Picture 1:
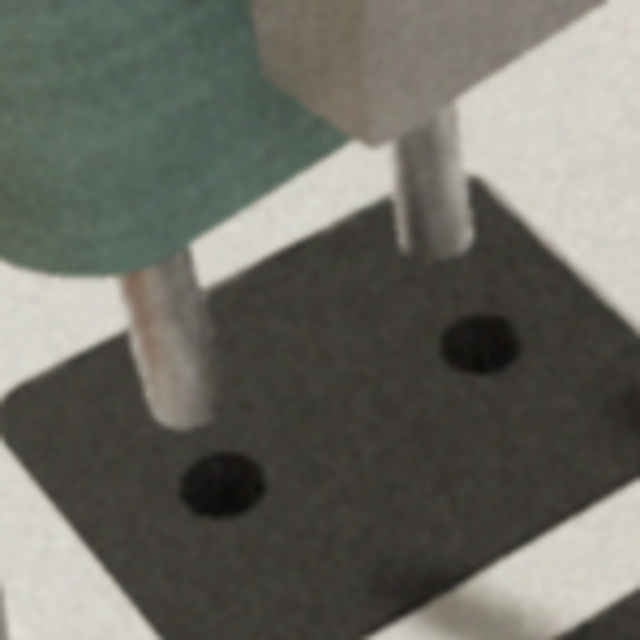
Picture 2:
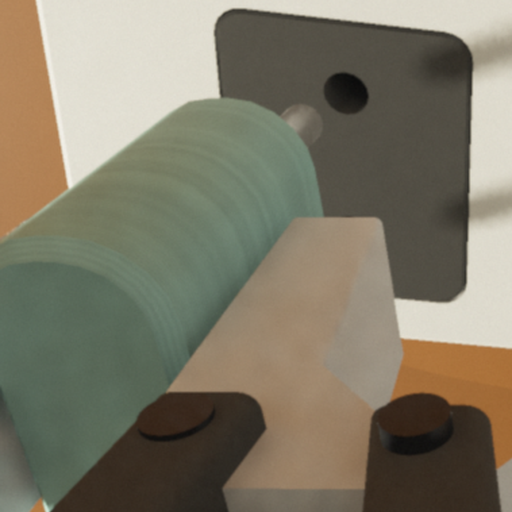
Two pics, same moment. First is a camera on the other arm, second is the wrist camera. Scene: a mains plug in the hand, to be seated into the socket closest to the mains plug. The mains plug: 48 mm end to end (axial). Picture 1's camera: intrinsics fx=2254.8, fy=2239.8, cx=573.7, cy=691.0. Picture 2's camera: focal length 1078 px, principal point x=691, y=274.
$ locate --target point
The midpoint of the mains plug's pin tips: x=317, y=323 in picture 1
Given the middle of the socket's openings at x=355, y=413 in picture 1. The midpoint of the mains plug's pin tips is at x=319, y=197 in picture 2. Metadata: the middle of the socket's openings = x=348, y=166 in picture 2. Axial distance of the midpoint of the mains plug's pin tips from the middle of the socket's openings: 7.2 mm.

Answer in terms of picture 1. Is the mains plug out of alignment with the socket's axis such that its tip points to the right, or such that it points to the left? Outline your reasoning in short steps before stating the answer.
Tip at x=317, y=323
10 mm back along its center line: x=292, y=191
If it were straight, that would be at x=298, y=197
The difference has a component of 5.0 px to the left
At about 18.17 px/mm, that's 5.0 / 18.17 = 0.3 mm
Its rear end leans asin(0.3 / 10) = 2° that way, so its tip points to the right
=> Right
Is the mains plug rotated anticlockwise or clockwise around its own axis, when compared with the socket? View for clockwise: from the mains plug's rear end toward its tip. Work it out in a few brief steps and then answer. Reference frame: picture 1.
Across its tip, its midline runs from x=161, y=426 to x=462, y=226
Matched to the socket, that would run from x=147, y=412 to x=477, y=238
So it's rolled about 7° anticlockwise
=> Anticlockwise
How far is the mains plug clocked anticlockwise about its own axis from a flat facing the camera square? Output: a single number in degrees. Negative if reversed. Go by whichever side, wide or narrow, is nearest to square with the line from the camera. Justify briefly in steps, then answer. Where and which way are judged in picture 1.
Across its tip, its midline runs from x=161, y=426 to x=462, y=226
Square to the camera, that would run from x=121, y=356 to x=510, y=289
So it's rolled about 33° anticlockwise
=> 33
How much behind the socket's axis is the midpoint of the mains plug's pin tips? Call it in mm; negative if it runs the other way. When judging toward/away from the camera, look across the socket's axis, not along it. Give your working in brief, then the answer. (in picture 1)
Picture 1: tip at x=317, y=323, socket at x=355, y=413
Picture 2: tip at x=319, y=197, socket at x=348, y=166
Let g be the gap along the axis, d the offset away from picture 1's camera, and s the offset to the right in picture 1
s ≈ -1.5 mm
In picture 1 it looks 5.5 mm out along the axis: 0.67 g + 0.75 d + 0.01 s = 5.5
In picture 2 it looks -0.9 mm across the axis (right is positive): -1.0 d - 0.03 s = -0.9
Solving: g = 7.2 mm, d = 0.9 mm
=> 0.9
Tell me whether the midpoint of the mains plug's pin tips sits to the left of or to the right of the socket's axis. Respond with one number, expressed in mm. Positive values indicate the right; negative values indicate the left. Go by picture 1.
-1.5
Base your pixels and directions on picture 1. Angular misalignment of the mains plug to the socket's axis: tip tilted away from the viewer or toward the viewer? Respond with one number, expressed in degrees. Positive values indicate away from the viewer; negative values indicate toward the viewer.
-3
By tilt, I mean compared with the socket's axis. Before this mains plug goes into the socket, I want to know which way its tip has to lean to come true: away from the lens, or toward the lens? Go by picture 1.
Away from the lens
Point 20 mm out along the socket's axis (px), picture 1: x=321, y=168
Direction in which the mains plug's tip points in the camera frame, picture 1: [0.05, 0.60, 0.80]
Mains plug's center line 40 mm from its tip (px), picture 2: x=158, y=395
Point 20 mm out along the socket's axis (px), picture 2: x=300, y=242
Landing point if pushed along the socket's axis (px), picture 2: x=336, y=171
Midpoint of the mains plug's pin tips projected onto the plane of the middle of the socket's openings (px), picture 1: x=329, y=404
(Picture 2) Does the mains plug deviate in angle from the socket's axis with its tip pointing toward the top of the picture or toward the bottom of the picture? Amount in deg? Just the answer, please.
Down, 1 degree
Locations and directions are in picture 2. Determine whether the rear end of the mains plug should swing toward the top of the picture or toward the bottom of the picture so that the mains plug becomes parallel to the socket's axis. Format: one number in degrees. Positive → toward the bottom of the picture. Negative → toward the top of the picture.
1
